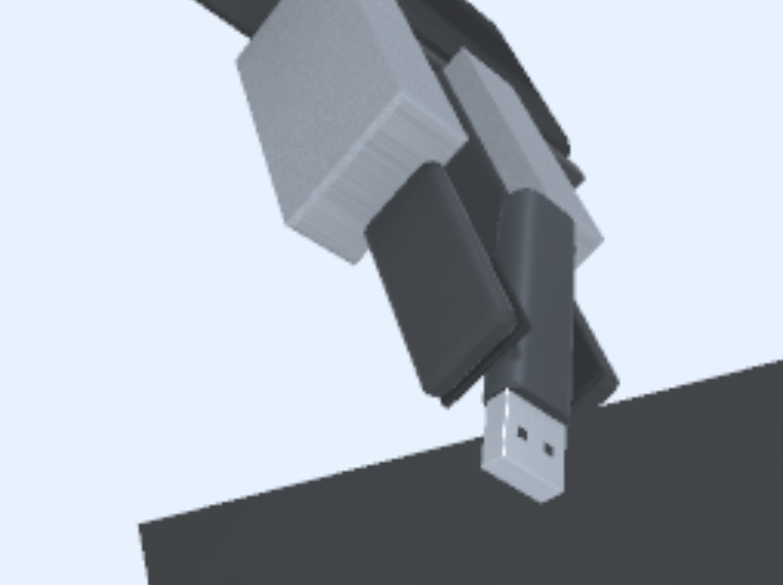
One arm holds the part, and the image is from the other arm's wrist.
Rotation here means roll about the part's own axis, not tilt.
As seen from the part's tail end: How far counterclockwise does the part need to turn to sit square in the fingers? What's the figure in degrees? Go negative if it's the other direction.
5

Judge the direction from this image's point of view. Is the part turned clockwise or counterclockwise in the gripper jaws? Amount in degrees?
Counterclockwise, 5°
